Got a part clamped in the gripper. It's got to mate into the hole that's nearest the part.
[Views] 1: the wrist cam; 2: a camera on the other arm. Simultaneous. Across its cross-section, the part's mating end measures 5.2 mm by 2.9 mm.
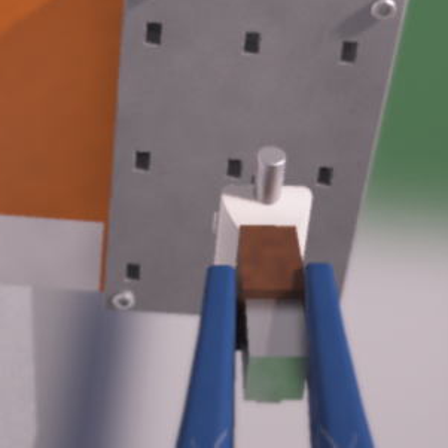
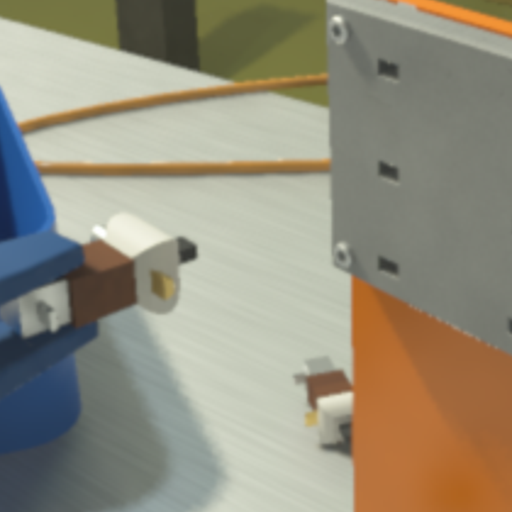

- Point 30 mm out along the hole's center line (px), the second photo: (280, 219)
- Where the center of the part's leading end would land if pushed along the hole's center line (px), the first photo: (256, 35)
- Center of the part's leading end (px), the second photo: (191, 246)
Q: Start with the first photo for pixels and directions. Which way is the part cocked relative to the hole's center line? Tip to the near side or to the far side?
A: Far side
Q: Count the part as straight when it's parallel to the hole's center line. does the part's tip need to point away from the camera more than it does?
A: no
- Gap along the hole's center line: 50.0 mm
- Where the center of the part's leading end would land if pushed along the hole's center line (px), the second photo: (380, 165)
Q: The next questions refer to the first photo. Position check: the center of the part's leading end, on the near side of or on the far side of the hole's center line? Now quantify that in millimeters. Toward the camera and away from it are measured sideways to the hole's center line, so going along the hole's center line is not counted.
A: Near side, 2.3 mm
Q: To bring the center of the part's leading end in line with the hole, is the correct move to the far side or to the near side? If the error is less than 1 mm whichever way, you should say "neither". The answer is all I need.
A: Far side
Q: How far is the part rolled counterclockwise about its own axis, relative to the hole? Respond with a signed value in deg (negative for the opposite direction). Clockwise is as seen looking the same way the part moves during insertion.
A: 1.4
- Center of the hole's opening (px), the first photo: (252, 43)
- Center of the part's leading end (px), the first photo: (258, 185)
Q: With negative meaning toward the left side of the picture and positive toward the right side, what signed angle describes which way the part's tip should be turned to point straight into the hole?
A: +3.2°
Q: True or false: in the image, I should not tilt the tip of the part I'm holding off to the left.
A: True
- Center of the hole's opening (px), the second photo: (388, 172)
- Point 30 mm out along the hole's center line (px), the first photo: (252, 124)
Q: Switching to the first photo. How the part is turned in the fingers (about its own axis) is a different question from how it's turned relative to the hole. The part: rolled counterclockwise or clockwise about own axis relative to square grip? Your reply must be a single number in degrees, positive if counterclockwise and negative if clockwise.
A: -6.0
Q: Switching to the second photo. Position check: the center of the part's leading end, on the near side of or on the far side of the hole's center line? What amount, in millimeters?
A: Far side, 1.5 mm
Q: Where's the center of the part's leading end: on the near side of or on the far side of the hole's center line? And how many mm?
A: Far side, 1.5 mm
